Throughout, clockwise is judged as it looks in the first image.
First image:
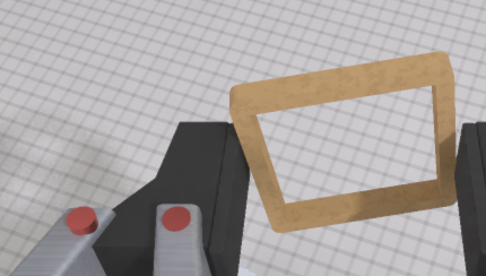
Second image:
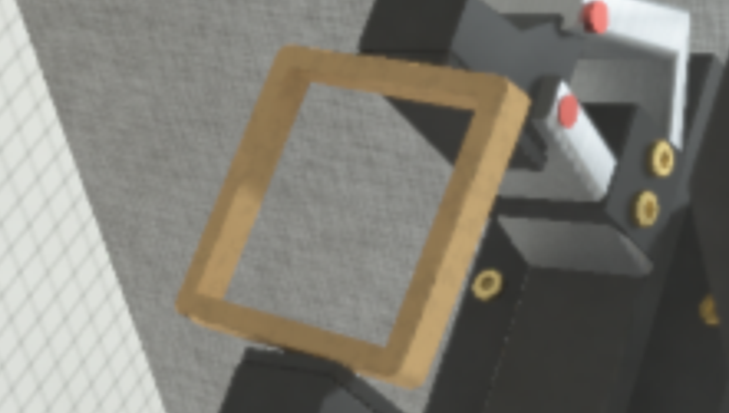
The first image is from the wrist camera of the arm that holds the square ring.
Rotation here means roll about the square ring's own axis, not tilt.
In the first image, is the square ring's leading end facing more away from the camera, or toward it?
away

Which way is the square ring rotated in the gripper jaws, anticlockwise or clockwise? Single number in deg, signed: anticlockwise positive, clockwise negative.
7
